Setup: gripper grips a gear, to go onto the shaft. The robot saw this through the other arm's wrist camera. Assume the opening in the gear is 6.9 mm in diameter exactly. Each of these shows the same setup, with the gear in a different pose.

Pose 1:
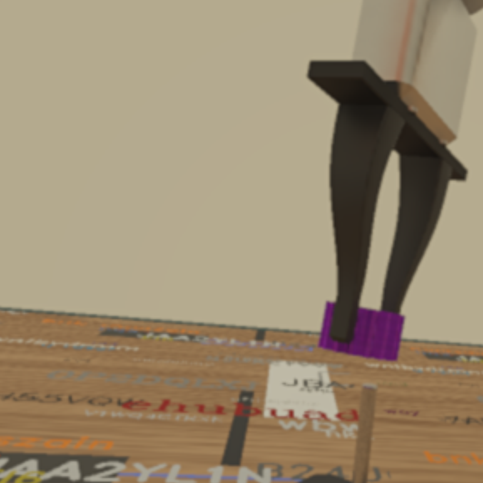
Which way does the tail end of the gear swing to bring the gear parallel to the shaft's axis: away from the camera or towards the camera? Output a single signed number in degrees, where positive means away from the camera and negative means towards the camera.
-8
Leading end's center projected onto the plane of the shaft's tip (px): x=354, y=384

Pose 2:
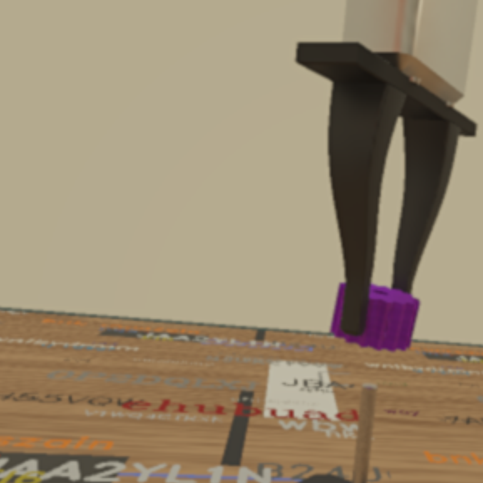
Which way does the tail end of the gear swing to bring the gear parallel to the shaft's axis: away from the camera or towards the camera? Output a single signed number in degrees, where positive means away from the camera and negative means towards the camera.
5
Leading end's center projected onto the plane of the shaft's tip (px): x=364, y=387

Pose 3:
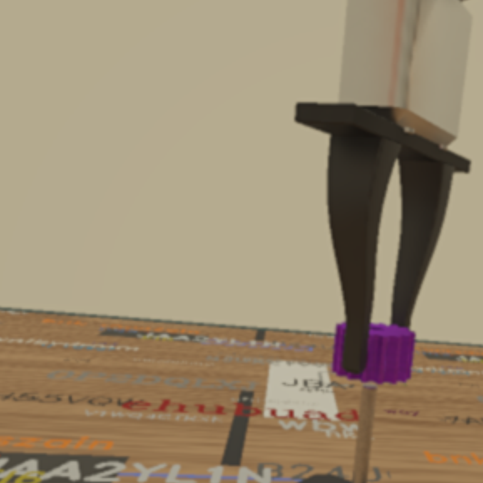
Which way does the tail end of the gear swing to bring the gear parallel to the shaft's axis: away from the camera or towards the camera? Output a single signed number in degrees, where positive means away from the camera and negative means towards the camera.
0
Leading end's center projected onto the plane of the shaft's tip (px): x=369, y=385

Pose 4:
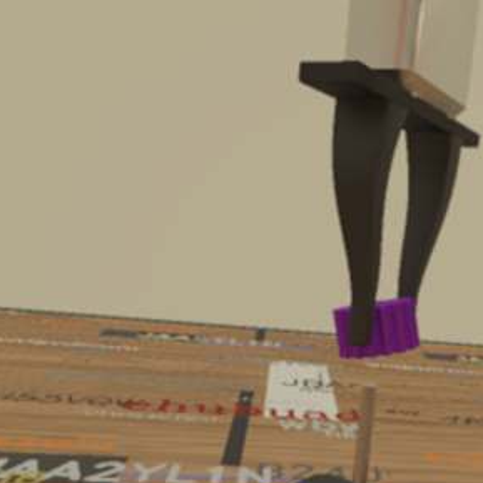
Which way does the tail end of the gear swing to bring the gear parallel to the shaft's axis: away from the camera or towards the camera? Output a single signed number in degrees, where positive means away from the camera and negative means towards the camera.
-2
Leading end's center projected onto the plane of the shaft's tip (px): x=375, y=388

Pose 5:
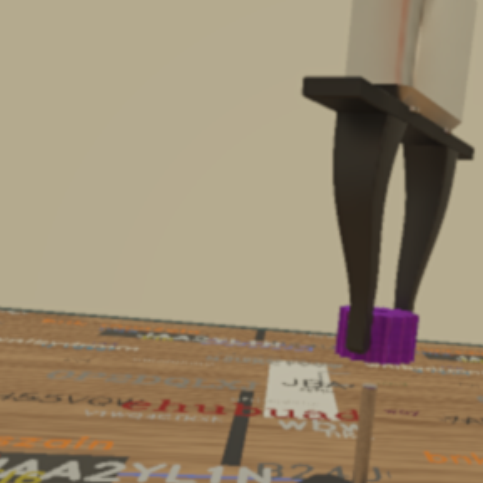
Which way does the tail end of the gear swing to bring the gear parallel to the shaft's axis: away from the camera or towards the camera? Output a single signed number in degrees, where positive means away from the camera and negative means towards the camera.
-1
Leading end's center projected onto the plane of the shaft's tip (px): x=371, y=384

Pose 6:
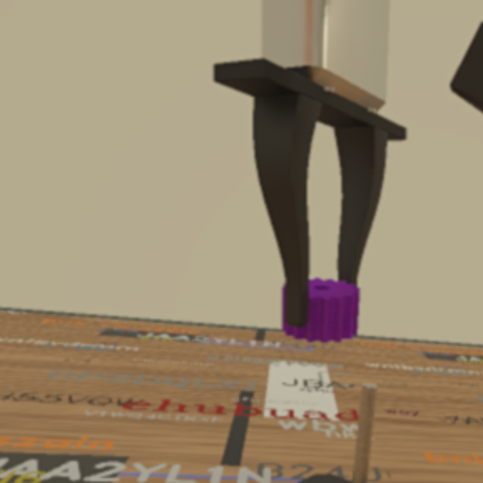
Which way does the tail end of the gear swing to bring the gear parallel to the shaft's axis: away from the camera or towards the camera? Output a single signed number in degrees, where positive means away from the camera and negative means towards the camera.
9
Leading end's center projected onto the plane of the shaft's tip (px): x=316, y=370

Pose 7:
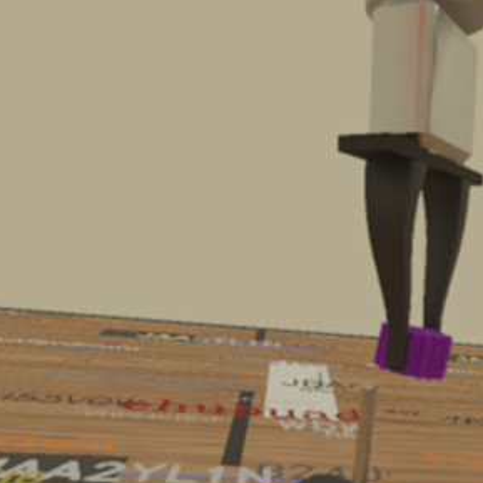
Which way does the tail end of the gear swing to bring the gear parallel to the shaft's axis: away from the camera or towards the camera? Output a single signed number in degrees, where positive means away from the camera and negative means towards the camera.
-3
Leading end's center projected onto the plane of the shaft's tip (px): x=407, y=374

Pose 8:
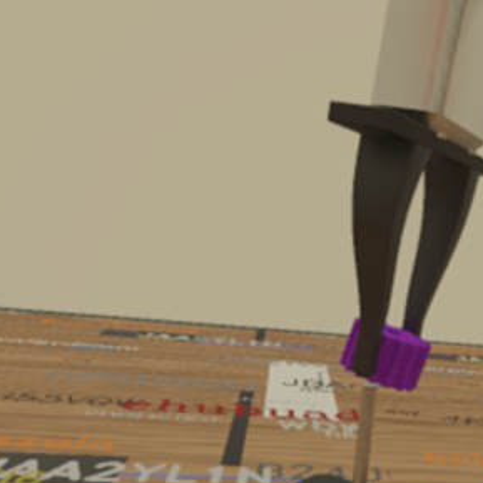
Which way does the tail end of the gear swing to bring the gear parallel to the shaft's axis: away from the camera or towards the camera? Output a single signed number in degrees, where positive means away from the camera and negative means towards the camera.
0
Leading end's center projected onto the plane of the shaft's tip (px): x=376, y=388
